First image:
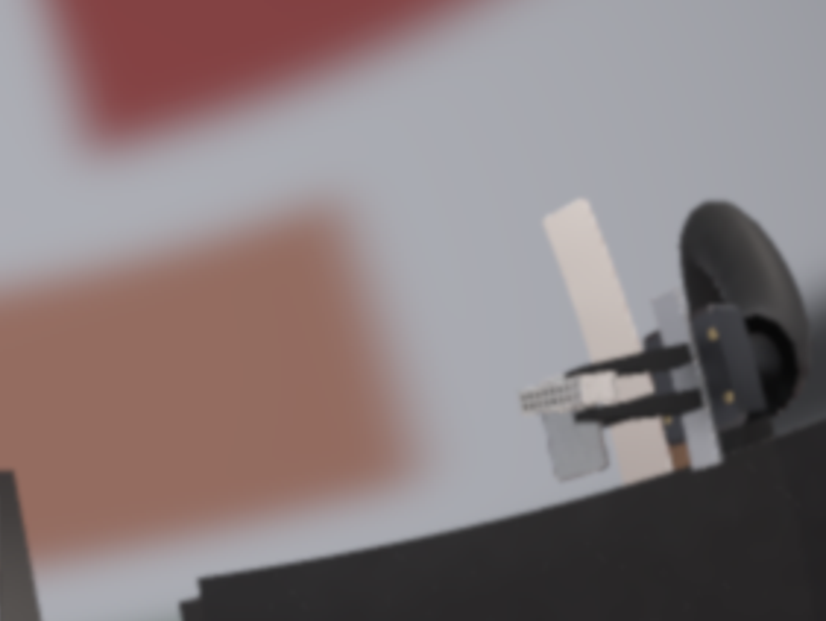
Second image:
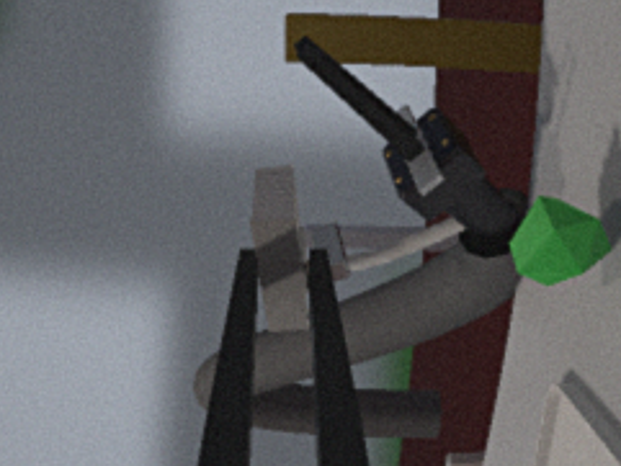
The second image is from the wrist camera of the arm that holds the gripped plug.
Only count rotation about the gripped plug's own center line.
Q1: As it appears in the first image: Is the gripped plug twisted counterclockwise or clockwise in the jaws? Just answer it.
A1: Clockwise
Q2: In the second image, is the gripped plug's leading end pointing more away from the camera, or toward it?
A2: Away
